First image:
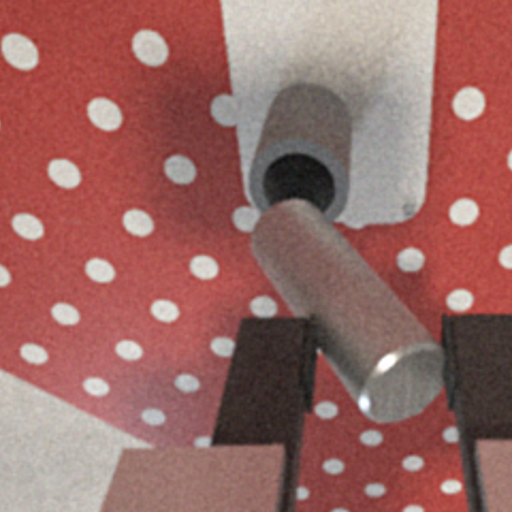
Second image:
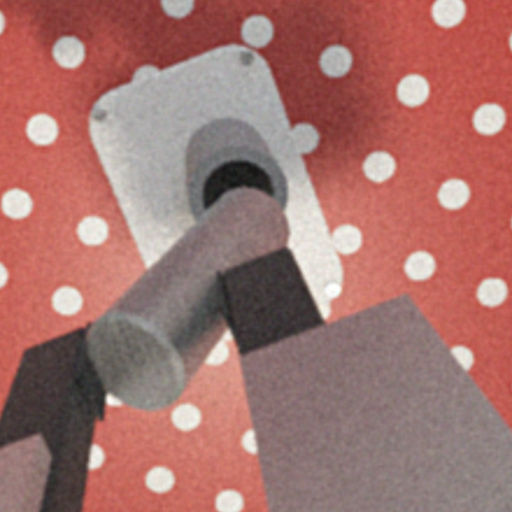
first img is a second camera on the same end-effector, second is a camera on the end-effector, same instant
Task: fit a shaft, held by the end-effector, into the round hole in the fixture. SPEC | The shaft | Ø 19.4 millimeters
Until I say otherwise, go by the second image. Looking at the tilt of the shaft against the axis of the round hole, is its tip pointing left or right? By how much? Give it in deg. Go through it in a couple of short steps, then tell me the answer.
Tip at (251, 224)
50 mm back along its center line: (153, 339)
If it were straight, that would be at (285, 319)
The difference has a component of 133.9 px left
At about 5.72 px/mm, that's 133.9 / 5.72 = 23.4 mm
Its tail end leans asin(23.4 / 50) = 28° that way, so its tip points right
Answer: right, 28°
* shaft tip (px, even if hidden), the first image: (287, 234)
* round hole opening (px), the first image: (299, 187)
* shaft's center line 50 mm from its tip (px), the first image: (387, 360)
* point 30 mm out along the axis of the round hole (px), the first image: (289, 245)
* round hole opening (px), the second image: (238, 195)
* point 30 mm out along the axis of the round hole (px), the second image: (250, 232)
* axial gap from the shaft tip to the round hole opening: 25.1 mm
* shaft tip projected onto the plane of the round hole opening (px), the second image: (241, 194)
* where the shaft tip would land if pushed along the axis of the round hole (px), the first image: (295, 187)
